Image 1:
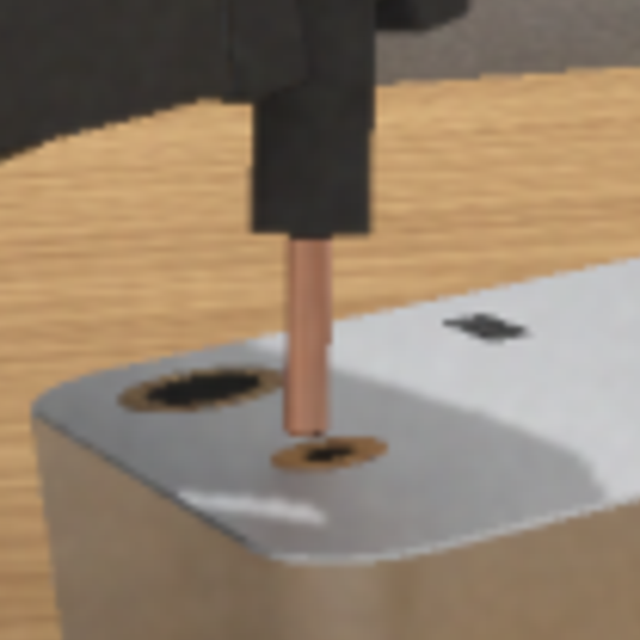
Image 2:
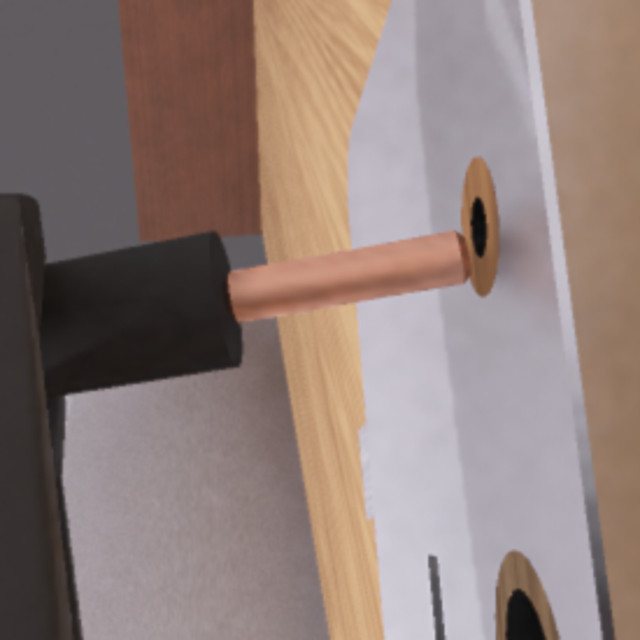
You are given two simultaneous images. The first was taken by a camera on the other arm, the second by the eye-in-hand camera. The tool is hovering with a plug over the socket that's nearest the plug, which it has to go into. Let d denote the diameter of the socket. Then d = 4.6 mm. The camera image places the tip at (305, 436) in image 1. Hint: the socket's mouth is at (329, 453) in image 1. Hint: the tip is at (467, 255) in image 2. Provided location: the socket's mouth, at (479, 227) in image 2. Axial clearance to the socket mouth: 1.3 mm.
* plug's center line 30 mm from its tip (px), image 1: (313, 97)
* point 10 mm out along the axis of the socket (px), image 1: (315, 344)
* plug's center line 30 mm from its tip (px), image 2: (80, 325)
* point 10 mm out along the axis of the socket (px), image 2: (343, 235)
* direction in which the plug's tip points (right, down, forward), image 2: [0.96, -0.18, -0.23]
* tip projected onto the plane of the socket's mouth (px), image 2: (486, 254)
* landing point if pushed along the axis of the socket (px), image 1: (307, 451)

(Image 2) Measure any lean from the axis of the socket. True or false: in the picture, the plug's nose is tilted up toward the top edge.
True

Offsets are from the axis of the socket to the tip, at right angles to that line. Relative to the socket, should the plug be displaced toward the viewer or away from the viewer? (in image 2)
Away from the viewer

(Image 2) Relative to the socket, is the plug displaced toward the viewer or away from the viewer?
Toward the viewer

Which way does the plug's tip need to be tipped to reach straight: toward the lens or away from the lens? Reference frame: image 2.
Away from the lens, by 9°.

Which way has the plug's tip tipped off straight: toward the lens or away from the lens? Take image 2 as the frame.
Toward the lens, by 9°.

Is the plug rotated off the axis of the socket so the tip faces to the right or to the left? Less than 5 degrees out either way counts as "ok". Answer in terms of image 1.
left
